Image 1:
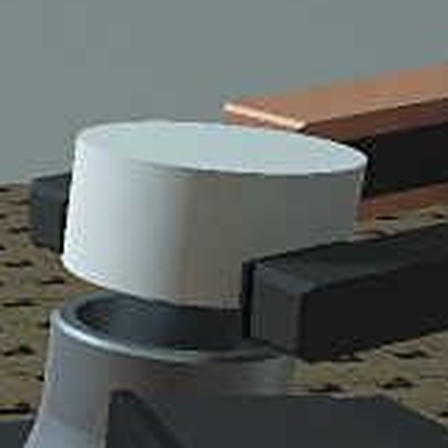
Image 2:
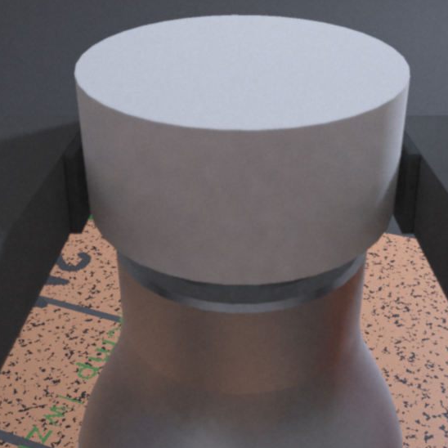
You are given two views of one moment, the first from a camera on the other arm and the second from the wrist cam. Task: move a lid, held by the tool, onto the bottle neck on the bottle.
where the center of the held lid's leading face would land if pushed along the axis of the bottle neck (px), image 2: [241, 238]
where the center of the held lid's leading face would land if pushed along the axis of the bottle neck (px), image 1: [191, 320]
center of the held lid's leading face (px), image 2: [241, 193]
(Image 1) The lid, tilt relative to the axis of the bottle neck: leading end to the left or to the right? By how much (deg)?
0°
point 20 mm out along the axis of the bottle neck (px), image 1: [192, 205]
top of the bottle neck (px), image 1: [174, 321]
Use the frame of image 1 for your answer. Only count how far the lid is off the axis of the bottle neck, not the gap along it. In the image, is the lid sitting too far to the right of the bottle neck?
Yes
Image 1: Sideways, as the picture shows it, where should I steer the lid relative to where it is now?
Further left
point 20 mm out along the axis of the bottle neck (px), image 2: [242, 113]
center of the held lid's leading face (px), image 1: [199, 272]
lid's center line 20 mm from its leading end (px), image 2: [242, 69]
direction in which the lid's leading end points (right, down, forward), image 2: [0.00, 0.89, 0.46]
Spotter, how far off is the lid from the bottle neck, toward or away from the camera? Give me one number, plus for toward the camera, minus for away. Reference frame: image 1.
-2 mm
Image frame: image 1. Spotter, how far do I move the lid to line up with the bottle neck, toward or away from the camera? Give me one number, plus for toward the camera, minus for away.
+2 mm
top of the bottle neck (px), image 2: [241, 226]
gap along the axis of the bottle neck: 8 mm
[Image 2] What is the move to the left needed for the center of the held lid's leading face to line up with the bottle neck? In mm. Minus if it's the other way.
0
